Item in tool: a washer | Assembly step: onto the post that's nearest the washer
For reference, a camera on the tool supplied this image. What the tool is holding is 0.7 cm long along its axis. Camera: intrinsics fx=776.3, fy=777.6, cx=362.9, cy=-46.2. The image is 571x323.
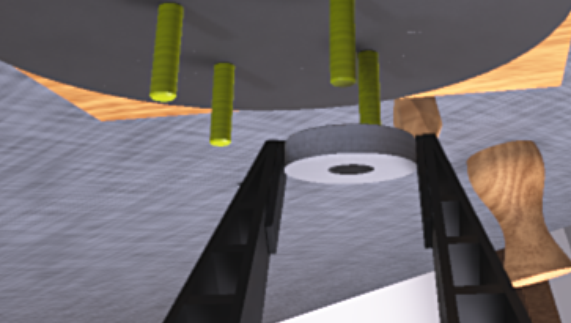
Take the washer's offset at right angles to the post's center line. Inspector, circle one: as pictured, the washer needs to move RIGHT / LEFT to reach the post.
Left
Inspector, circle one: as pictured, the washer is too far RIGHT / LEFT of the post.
Right
